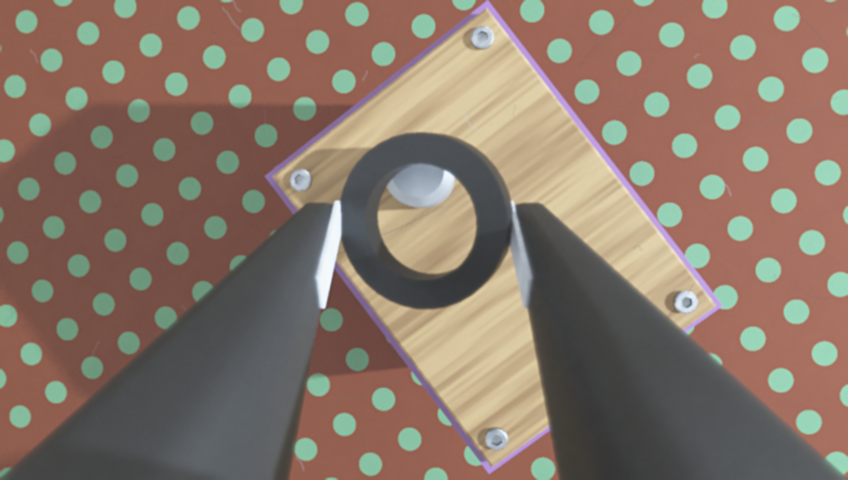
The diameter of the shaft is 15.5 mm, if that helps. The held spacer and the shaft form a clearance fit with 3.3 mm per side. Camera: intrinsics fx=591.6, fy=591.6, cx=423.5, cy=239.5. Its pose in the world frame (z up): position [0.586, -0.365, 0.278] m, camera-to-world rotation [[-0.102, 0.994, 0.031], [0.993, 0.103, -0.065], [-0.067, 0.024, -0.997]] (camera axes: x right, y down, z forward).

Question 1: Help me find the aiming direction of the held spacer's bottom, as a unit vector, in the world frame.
[-0.15, 0.24, -0.96]
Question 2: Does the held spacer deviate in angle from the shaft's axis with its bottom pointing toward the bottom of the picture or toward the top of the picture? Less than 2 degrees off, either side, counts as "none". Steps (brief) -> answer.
Bottom at (429, 218)
10 mm back along its center line: (412, 225)
If it were straight, that would be at (426, 218)
The difference has a component of 7.0 px toward the bottom of the picture
At about 5.49 px/mm, that's 7.0 / 5.49 = 1.3 mm
Its rear end leans asin(1.3 / 10) = 7° that way, so its bottom points toward the top of the picture
So: up
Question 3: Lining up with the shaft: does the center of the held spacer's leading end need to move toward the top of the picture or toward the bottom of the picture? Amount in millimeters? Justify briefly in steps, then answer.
Bottom at (429, 218), shaft at (417, 170)
Gap along the axis ≈ 9.2 mm
Pushed straight on, it lands at (431, 219)
Its miss has a component of 49.3 px toward the bottom of the picture
Scale that way ≈ 4.68 px/mm
Offset = 49.3 / 4.68 = 10.5 mm
So: 10.5 mm up
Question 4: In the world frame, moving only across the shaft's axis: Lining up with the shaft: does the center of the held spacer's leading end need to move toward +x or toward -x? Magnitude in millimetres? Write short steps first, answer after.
Move to the right ≈ -3.0 mm, along [-0.10, 0.99, 0.00]
Move toward the bottom of the picture ≈ -10.5 mm, along [0.99, 0.10, 0.00]
x: -3.0 × -0.1 + -10.5 × 0.99 = -10.1 mm
So: 10.1 mm -x
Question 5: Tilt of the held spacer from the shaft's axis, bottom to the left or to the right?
right
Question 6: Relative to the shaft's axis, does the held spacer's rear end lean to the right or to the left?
left
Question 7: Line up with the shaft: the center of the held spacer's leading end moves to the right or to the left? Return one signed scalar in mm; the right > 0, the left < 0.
-3.0
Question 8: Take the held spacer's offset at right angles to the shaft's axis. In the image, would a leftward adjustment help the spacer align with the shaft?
Yes
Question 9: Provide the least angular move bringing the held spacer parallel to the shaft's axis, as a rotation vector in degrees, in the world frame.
[-14, -9, 0]
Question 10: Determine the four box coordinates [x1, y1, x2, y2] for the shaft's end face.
[391, 143, 444, 197]
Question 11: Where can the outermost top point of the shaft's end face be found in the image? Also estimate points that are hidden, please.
(417, 143)
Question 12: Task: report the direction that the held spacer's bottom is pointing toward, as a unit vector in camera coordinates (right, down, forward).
[0.32, -0.15, 0.94]
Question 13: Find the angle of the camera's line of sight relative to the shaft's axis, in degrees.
7
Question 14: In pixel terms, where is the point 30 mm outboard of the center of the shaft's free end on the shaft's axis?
(403, 153)
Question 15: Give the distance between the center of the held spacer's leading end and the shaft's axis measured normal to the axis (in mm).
11.0
